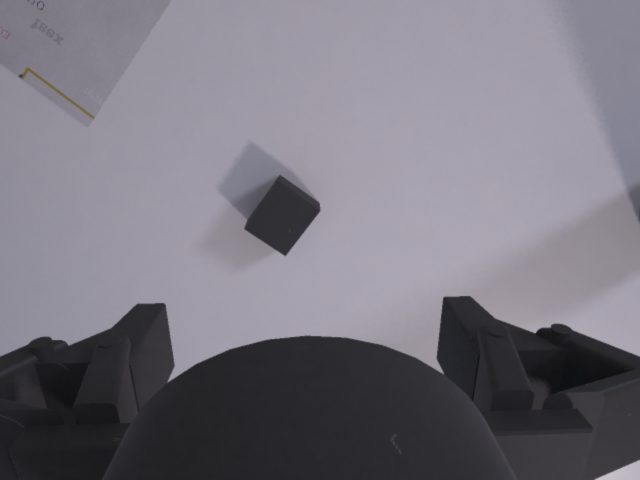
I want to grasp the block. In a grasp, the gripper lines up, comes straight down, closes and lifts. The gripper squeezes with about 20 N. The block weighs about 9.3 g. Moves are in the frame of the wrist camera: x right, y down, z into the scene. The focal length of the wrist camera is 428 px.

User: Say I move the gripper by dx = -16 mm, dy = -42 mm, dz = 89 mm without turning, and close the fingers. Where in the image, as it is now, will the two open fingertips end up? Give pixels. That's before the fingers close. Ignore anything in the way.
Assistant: [202, 210] and [358, 207]

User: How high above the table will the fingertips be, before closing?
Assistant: 8 mm

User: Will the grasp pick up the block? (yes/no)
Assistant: yes
